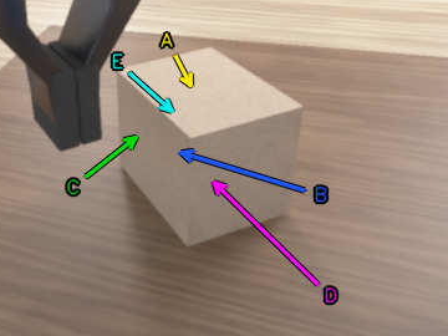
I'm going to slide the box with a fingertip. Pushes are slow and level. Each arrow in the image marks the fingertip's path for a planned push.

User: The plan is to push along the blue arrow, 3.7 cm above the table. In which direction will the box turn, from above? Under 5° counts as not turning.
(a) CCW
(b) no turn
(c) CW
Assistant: c
